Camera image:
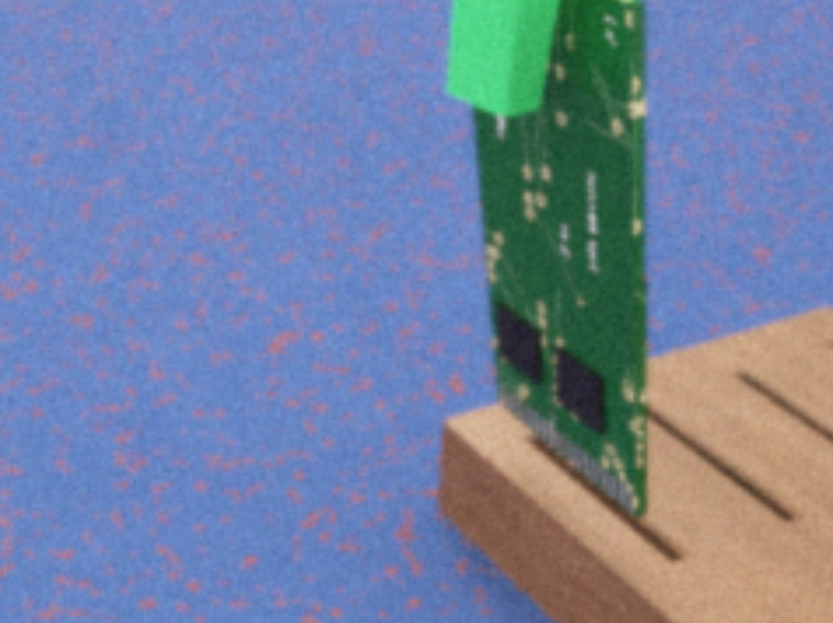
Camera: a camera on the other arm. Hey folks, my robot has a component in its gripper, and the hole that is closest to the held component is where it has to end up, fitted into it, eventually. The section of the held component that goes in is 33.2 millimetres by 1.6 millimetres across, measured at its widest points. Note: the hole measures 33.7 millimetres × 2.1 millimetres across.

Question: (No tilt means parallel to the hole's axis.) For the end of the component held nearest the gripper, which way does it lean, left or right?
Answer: left
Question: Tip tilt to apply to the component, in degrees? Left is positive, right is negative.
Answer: +8°
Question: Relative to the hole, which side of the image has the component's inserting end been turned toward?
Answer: Right
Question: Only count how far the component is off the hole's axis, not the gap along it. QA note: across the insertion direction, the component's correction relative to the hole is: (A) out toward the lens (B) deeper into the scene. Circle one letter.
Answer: B
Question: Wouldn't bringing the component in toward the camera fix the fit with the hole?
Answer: No
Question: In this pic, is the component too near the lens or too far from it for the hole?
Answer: Too near
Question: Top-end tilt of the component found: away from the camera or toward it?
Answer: The top end is tilted 5° toward the camera.
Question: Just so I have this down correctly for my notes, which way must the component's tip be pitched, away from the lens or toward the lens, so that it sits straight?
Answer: Toward
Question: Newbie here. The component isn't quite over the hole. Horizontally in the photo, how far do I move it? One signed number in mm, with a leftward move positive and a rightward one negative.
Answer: -5.2 mm
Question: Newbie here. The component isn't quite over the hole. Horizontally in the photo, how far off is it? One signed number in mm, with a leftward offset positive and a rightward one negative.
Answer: +5.2 mm
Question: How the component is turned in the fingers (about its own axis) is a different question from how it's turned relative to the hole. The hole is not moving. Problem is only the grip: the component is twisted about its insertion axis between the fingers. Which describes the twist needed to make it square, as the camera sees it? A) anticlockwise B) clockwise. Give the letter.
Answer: A
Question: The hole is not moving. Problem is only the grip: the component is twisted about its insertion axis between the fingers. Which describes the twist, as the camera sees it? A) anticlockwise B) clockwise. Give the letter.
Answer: B
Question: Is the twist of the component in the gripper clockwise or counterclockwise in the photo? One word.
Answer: clockwise
